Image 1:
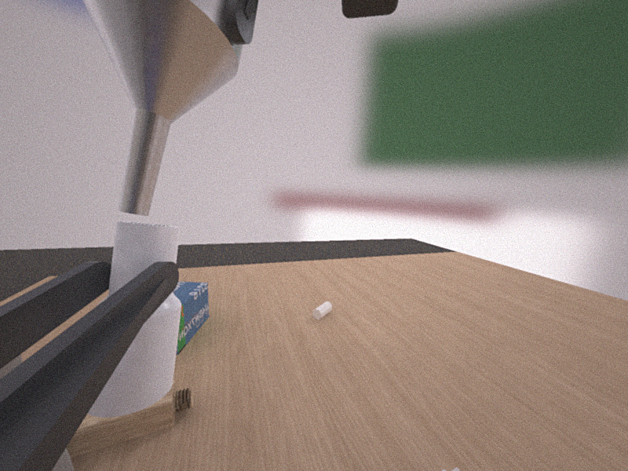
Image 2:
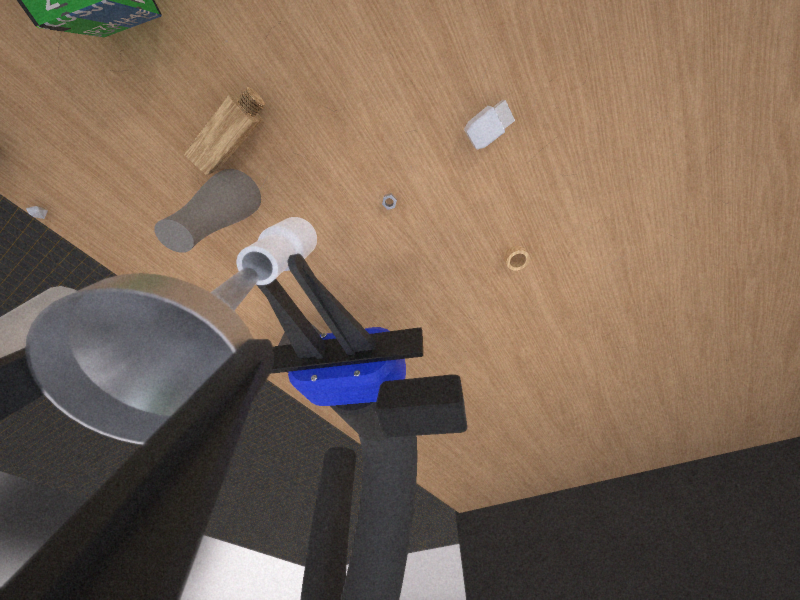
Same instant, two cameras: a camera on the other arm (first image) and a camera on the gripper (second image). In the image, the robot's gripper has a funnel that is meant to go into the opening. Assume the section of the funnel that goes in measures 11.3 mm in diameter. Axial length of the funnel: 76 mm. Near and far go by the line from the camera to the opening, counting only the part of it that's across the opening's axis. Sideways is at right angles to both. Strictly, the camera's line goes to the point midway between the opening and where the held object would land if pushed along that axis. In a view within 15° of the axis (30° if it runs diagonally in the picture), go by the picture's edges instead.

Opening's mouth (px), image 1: (150, 224)
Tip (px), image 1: (133, 213)
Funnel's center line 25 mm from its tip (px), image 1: (147, 146)
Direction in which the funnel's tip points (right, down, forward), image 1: [-0.21, 0.98, 0.01]
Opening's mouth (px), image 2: (257, 266)
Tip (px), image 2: (248, 276)
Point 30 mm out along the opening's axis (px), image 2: (224, 289)
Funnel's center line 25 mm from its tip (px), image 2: (227, 297)
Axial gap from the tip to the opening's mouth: 3 mm
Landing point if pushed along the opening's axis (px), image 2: (251, 274)
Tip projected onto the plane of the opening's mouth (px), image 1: (132, 222)
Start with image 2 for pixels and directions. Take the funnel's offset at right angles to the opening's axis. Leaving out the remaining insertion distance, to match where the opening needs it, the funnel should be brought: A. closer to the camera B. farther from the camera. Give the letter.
A
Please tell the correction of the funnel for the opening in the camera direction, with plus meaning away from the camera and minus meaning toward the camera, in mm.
-5 mm
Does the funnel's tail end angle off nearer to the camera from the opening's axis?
Yes
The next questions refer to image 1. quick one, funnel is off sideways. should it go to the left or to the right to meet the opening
to the right
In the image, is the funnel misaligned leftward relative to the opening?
Yes
